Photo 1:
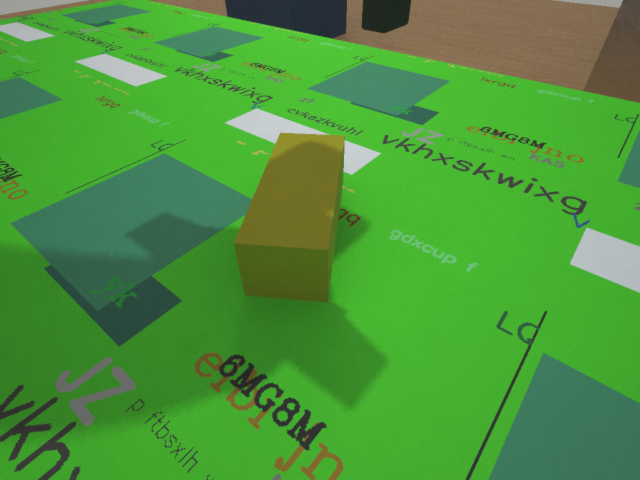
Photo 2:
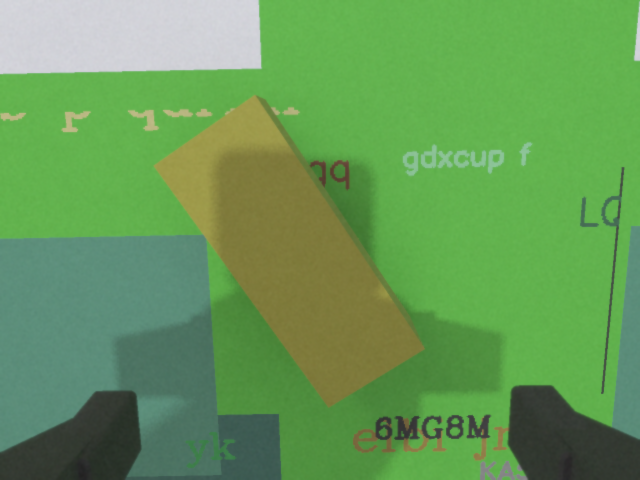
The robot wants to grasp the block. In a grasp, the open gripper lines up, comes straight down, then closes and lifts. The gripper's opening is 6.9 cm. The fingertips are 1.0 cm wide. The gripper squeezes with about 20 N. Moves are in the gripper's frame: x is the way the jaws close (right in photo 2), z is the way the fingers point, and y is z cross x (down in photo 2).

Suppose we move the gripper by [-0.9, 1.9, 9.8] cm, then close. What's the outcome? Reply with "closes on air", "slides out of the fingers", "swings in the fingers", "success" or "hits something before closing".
hits something before closing

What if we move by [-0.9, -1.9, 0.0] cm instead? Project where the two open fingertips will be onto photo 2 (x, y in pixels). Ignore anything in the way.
[84, 325] and [466, 320]

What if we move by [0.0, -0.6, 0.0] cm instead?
[137, 390] and [510, 385]
